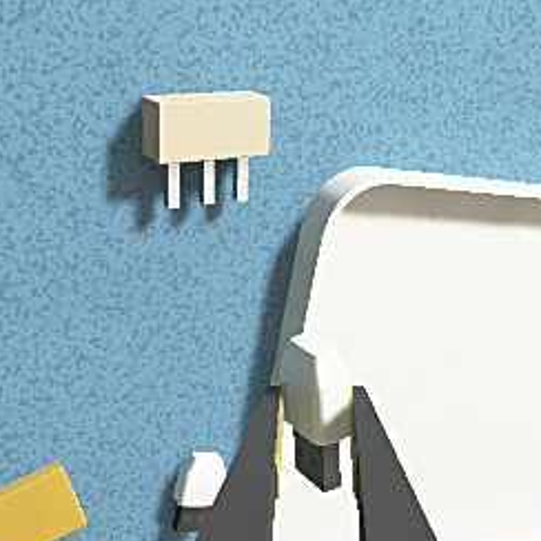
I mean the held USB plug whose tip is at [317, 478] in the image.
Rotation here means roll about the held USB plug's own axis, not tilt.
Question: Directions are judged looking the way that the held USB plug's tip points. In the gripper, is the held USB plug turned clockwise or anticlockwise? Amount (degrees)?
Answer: anticlockwise, 30°
